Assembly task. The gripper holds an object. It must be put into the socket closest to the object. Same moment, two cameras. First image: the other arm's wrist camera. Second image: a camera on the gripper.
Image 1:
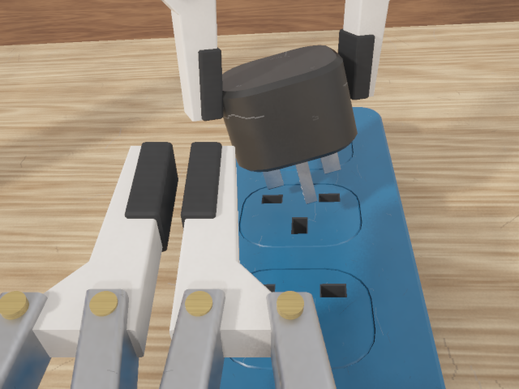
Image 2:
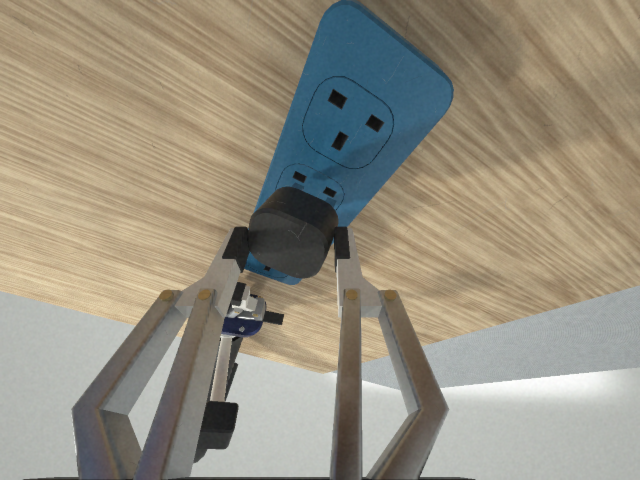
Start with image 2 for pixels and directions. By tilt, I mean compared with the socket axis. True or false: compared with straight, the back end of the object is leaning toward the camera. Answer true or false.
true
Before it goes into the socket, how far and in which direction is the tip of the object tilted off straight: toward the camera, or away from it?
8° away from the camera
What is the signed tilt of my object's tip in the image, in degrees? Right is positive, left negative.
9°
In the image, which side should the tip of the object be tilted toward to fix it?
Left
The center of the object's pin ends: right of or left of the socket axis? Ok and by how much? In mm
right, 3.1 mm
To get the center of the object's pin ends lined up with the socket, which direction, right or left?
left
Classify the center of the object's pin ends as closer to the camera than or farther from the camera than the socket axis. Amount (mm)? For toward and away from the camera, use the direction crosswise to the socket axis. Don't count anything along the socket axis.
farther, 0.2 mm
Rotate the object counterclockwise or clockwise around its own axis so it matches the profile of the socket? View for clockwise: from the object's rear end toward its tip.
clockwise
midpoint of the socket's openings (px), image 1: x=300, y=213
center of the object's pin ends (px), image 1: x=307, y=189
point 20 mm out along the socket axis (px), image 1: x=297, y=167
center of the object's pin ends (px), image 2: x=311, y=206
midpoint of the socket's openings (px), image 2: x=309, y=195
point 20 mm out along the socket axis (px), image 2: x=303, y=214
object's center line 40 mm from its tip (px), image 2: x=289, y=242
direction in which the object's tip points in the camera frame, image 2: [0.23, -0.60, 0.76]
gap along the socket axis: 10.3 mm
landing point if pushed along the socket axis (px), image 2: x=313, y=196
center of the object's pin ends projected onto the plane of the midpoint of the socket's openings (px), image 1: x=308, y=212
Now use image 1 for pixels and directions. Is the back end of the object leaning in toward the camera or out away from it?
away
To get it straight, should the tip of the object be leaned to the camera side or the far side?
Lean it 7° to the far side.
